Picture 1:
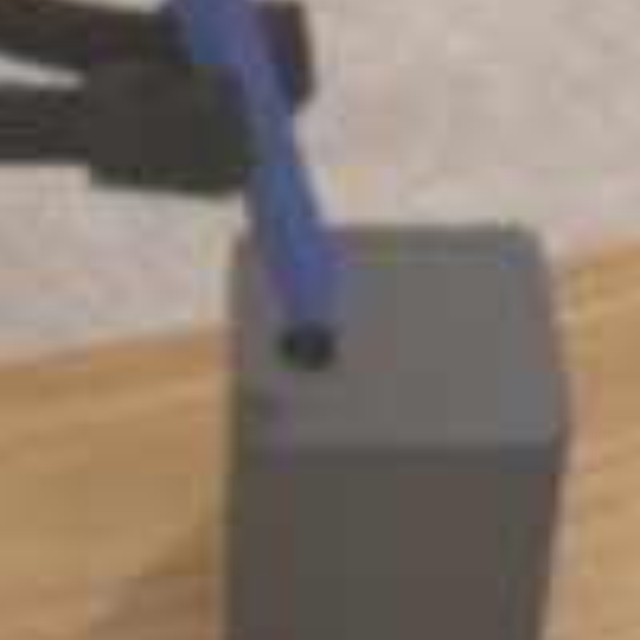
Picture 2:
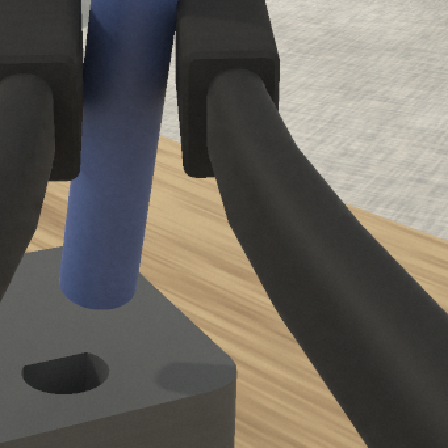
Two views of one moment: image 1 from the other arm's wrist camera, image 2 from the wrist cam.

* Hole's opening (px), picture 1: (312, 345)
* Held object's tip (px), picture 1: (314, 302)
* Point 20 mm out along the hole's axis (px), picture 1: (318, 216)
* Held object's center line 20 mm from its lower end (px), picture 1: (269, 169)
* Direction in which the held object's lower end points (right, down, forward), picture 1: [0.28, 0.88, 0.38]
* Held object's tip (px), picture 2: (97, 283)
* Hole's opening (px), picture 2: (65, 371)
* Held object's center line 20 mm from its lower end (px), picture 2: (117, 132)
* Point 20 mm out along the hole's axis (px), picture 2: (66, 200)
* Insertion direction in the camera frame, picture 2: [-0.02, 0.97, 0.22]
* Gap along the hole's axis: 0.99 cm
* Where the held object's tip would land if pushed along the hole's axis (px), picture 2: (97, 365)
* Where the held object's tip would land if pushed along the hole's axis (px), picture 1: (311, 365)

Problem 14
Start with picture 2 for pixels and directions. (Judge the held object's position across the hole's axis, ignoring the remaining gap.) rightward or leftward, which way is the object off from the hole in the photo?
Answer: rightward

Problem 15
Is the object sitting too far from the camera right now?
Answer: Yes

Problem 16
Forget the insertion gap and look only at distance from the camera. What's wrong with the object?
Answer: Too far from the camera.

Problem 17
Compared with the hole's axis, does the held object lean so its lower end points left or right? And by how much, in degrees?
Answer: 5° left

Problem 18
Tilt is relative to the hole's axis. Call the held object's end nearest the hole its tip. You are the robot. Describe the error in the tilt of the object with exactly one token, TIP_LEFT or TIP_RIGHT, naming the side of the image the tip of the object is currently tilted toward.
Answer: TIP_LEFT

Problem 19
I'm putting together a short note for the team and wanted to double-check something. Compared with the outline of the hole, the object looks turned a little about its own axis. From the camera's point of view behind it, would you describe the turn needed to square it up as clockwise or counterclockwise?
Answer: Counterclockwise

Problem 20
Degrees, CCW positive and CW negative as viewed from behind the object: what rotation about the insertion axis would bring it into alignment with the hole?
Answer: 33°

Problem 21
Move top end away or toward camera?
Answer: away
